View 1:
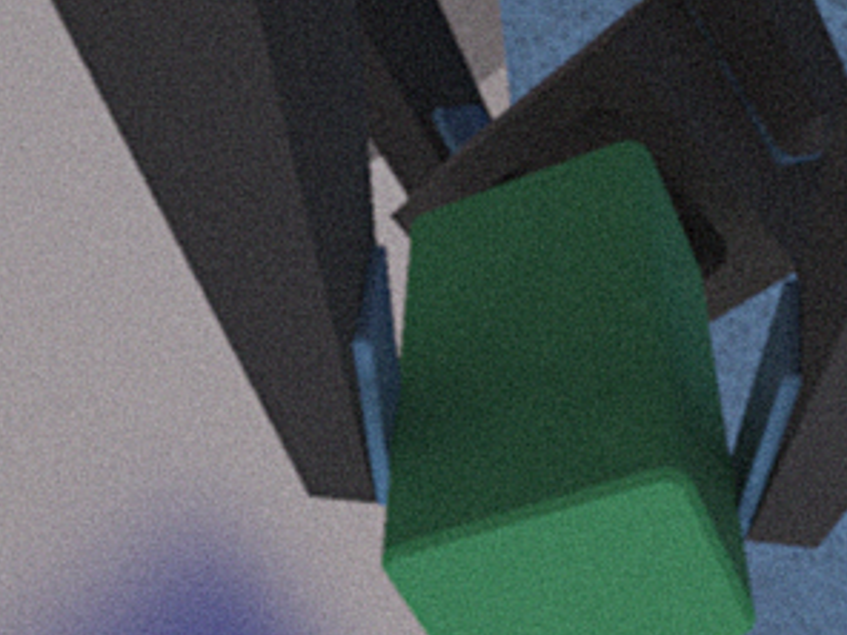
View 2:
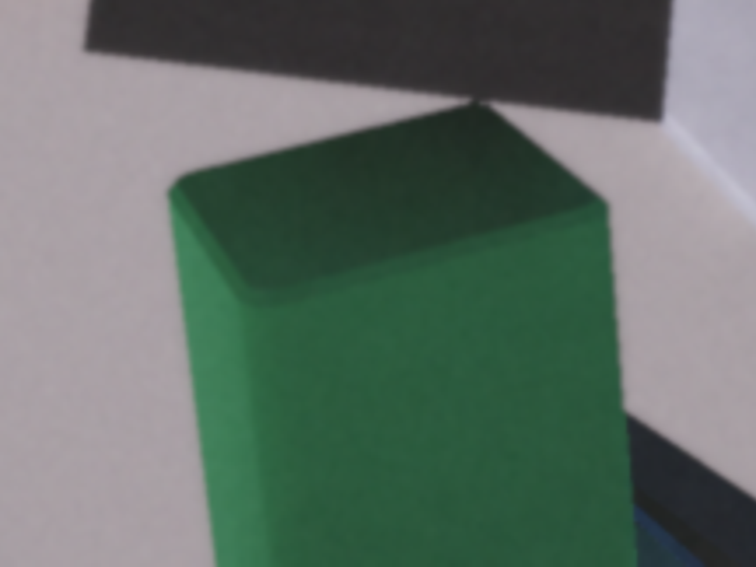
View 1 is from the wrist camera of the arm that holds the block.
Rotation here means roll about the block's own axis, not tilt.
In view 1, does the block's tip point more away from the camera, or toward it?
away
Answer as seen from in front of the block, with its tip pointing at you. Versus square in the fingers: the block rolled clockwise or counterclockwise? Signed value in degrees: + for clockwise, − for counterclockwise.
25
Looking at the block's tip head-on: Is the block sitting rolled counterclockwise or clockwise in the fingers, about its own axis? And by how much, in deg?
clockwise, 25 deg
